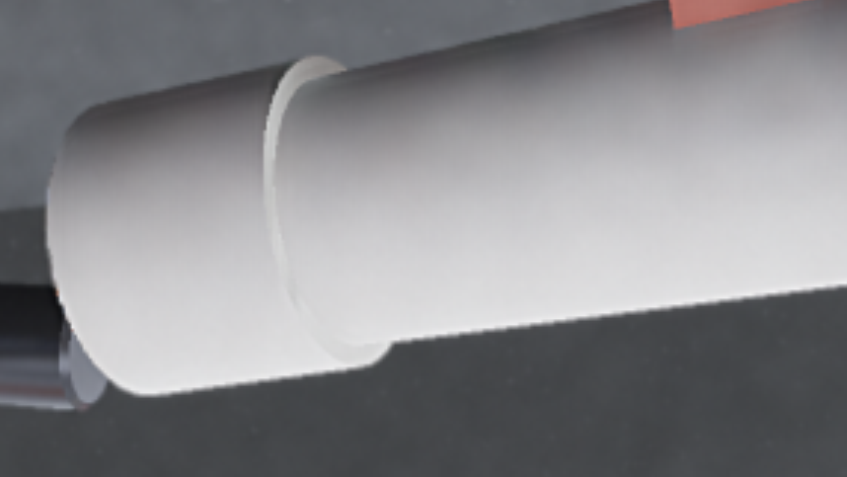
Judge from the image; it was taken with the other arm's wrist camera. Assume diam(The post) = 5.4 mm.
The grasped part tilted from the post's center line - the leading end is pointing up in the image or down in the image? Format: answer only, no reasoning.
Down
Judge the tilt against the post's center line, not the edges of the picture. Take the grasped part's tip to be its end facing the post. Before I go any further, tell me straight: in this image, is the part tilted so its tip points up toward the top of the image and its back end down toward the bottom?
No
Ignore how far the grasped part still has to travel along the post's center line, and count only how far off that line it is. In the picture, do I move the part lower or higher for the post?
Move it lower in the picture.
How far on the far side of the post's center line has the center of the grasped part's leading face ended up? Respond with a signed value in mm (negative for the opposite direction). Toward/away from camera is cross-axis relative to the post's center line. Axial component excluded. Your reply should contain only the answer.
-0.6
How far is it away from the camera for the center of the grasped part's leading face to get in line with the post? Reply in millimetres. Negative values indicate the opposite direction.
0.6
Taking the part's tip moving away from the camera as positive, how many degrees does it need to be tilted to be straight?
-10°
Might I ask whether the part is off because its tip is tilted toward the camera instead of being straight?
No
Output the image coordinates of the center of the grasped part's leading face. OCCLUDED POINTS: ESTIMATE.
(127, 249)
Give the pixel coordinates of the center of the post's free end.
(91, 349)
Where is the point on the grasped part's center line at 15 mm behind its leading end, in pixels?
(444, 193)
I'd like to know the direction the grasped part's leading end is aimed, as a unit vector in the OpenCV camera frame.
[-0.85, 0.10, 0.52]
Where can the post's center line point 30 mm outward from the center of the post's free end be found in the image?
(798, 397)
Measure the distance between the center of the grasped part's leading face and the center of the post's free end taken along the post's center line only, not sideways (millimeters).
1.7
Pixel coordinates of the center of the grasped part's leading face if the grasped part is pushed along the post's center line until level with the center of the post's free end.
(92, 247)
